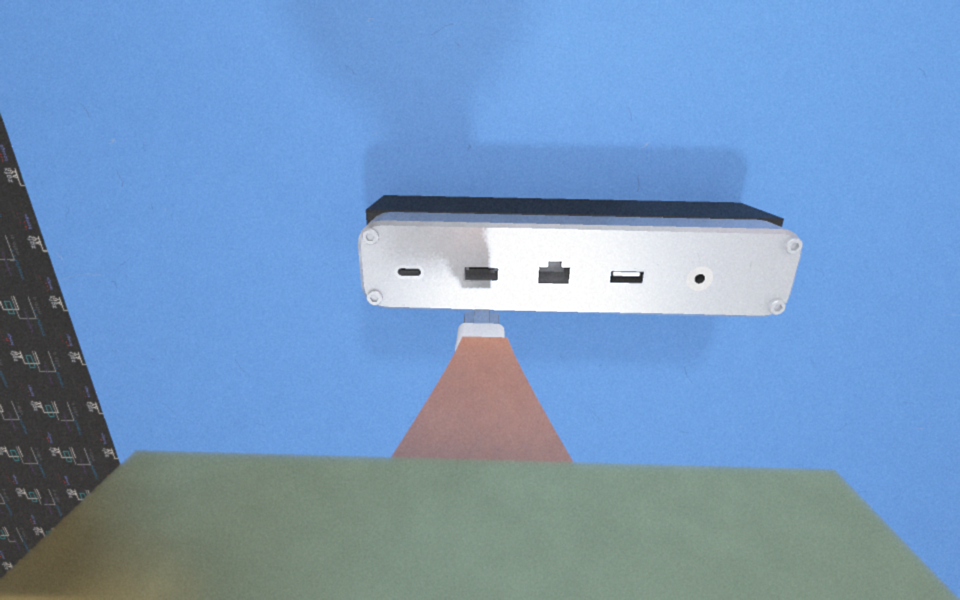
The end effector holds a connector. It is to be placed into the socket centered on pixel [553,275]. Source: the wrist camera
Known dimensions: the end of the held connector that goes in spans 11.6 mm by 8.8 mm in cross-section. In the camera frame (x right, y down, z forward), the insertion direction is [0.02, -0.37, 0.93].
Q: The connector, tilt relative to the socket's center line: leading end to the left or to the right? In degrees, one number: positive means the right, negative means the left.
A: 0.1
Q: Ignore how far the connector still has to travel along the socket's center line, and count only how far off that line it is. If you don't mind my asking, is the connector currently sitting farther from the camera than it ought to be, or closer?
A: farther
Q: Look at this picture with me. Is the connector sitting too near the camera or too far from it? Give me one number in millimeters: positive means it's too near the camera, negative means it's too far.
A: -5.8 mm
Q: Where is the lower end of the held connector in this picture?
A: [481, 320]
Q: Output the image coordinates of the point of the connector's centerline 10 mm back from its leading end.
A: [481, 333]
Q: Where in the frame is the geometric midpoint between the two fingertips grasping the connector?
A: [484, 360]
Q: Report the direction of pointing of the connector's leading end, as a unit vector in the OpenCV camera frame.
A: [0.02, -0.37, 0.93]
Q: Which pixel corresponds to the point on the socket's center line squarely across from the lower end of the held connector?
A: [560, 292]
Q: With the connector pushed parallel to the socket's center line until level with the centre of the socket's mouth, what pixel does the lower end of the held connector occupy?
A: [482, 301]
